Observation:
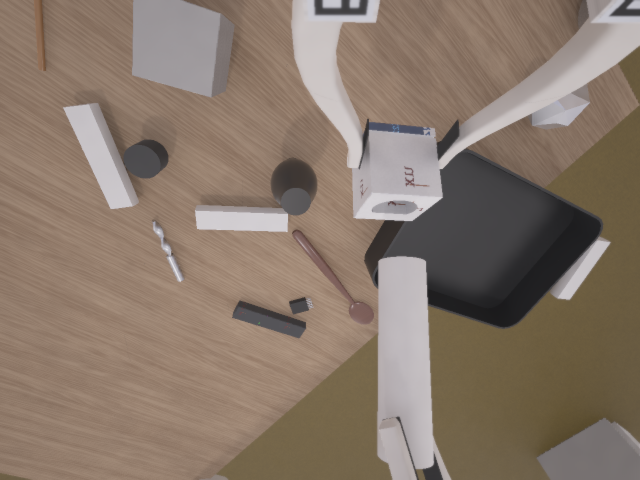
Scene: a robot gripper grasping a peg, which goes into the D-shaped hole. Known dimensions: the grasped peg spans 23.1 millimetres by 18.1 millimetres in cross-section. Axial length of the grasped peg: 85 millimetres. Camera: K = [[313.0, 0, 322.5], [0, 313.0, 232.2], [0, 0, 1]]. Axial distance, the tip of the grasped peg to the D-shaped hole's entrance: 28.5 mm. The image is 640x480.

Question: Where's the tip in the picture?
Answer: (401,262)

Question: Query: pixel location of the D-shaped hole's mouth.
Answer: (394,209)

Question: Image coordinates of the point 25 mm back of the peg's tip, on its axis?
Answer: (402,312)

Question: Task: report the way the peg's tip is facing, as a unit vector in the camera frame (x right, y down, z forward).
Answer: [0.06, -0.95, 0.30]

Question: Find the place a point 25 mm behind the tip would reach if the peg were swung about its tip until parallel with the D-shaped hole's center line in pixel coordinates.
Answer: (405,313)

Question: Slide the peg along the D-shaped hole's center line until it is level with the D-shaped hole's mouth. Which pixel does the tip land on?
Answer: (398,209)

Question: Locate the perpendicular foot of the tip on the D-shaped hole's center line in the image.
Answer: (397,261)

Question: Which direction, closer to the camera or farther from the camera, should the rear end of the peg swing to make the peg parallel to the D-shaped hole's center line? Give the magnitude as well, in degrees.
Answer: 2 degrees farther

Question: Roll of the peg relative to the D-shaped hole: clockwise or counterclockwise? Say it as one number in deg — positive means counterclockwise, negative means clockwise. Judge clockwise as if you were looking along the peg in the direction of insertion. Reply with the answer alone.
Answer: -17

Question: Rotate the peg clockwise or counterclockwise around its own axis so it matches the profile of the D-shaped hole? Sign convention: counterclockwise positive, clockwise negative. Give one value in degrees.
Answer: 17

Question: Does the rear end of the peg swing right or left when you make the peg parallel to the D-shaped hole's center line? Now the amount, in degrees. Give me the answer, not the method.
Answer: 3 degrees right
